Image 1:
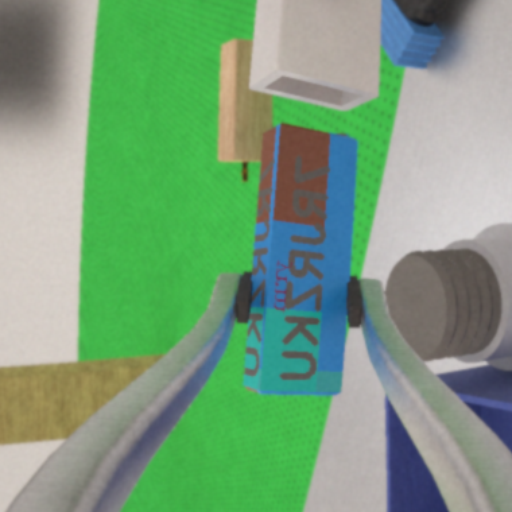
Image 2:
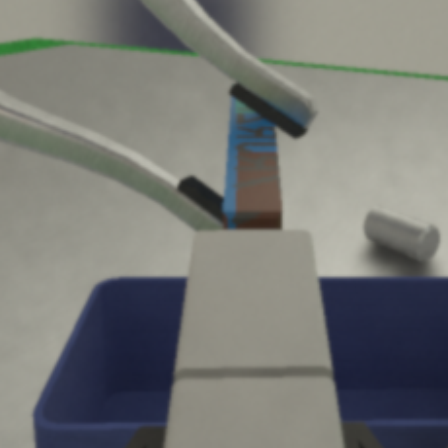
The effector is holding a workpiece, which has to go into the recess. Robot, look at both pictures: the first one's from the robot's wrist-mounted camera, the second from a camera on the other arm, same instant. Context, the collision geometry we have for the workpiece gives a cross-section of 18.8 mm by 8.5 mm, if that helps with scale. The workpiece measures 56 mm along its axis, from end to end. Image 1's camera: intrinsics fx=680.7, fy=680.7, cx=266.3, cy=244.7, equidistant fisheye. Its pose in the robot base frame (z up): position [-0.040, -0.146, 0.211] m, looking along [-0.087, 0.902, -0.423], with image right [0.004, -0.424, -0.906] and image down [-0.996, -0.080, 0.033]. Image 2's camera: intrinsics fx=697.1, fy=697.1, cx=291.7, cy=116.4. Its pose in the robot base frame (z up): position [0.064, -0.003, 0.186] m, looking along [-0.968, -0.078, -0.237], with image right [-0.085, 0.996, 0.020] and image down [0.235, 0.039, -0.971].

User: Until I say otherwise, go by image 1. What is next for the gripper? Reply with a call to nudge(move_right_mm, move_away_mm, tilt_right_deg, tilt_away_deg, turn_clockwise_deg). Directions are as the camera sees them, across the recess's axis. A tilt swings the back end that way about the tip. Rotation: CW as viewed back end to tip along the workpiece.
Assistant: nudge(0.0, -0.1, 0, 0, 0)
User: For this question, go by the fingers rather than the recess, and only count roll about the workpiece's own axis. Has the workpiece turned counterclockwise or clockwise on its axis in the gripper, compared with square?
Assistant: clockwise
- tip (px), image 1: (310, 133)
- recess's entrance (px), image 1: (313, 91)
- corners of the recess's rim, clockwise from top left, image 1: (263, 88), (282, 75), (363, 95), (341, 106)
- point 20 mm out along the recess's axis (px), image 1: (307, 179)
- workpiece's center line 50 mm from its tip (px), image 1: (294, 366)
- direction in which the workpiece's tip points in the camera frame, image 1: [0.08, -0.99, 0.11]
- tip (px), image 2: (252, 270)
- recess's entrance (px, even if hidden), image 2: (252, 312)
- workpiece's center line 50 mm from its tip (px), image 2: (251, 133)
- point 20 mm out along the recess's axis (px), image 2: (251, 232)
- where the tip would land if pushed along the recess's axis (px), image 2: (252, 312)
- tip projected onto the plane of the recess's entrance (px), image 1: (313, 91)
